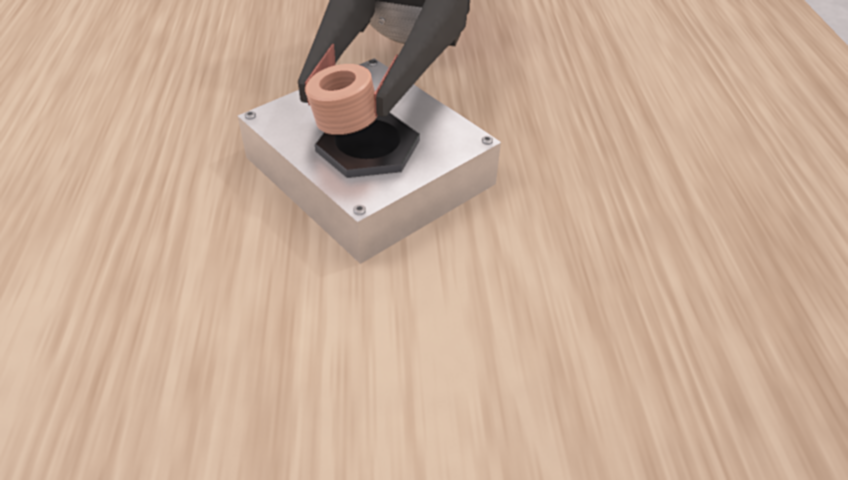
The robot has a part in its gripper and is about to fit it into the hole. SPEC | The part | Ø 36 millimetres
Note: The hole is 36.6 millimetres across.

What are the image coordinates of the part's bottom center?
(347, 115)
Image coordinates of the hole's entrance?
(367, 138)
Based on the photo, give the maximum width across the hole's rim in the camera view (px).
66 px
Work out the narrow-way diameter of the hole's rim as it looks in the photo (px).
40 px
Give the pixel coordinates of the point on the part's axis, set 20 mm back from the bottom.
(338, 83)
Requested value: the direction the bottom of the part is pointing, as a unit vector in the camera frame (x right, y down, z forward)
[0.17, 0.72, 0.68]
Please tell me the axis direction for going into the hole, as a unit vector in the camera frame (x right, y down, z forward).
[-0.02, 0.70, 0.71]
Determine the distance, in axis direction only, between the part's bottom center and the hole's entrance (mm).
9 mm
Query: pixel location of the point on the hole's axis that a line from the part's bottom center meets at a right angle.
(367, 125)
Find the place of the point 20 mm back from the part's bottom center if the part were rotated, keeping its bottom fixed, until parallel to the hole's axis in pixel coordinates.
(345, 83)
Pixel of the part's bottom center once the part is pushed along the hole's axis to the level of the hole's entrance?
(348, 127)
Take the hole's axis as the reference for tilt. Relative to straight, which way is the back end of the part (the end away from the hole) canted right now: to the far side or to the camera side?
Far side
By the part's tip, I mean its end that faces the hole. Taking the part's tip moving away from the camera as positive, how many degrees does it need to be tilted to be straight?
3°
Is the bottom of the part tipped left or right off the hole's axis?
Right
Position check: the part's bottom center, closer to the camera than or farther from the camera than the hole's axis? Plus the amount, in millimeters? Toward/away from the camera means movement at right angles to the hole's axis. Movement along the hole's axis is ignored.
Farther, 11 mm
